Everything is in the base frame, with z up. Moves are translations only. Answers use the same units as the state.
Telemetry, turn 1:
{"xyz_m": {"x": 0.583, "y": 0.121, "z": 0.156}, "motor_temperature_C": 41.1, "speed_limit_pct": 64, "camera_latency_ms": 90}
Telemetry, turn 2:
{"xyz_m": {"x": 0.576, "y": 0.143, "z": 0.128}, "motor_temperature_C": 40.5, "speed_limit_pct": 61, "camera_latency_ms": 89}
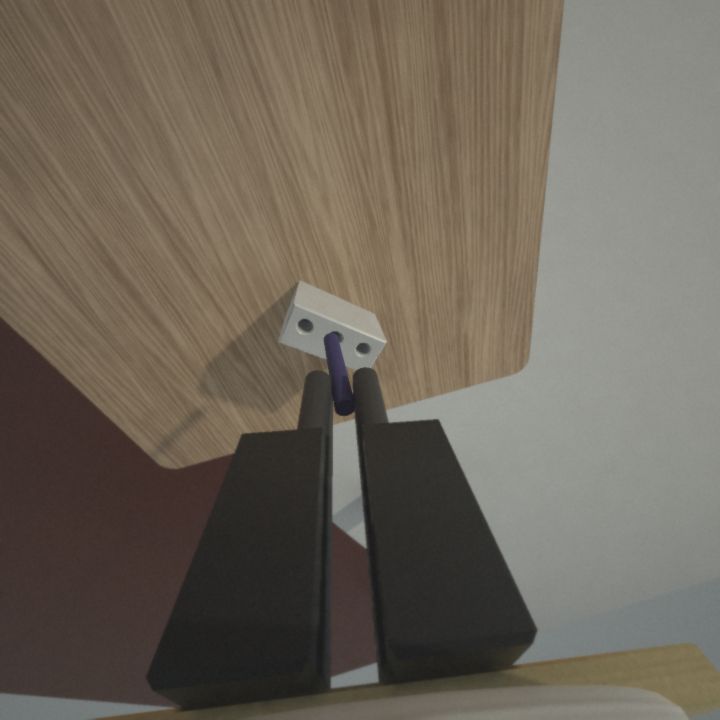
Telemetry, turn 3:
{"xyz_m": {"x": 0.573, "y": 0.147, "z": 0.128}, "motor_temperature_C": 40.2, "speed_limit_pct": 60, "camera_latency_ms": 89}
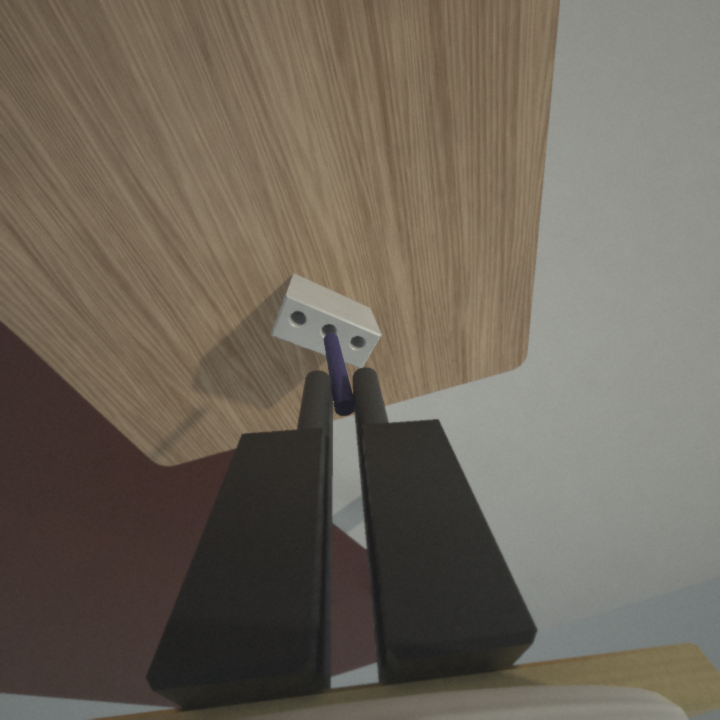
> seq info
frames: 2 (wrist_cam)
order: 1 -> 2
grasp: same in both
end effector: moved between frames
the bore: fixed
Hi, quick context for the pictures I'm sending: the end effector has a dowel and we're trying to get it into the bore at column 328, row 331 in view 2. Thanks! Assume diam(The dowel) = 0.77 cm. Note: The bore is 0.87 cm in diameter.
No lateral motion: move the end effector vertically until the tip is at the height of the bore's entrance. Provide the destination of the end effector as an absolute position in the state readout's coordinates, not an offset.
{"x": 0.573, "y": 0.147, "z": 0.111}
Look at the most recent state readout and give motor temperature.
40.2 C
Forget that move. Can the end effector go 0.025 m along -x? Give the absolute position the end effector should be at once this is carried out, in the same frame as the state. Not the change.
{"x": 0.548, "y": 0.147, "z": 0.128}
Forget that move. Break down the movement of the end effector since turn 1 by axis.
{"x": -0.010, "y": 0.026, "z": -0.028}
